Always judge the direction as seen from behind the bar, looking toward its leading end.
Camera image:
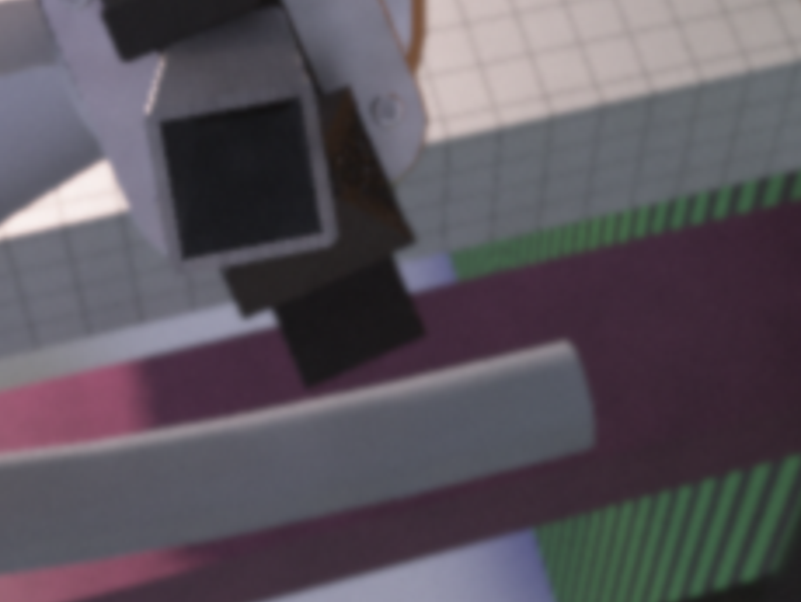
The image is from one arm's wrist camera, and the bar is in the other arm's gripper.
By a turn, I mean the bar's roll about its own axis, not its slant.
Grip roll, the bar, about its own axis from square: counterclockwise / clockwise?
Counterclockwise
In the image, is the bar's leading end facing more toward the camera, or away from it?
Toward
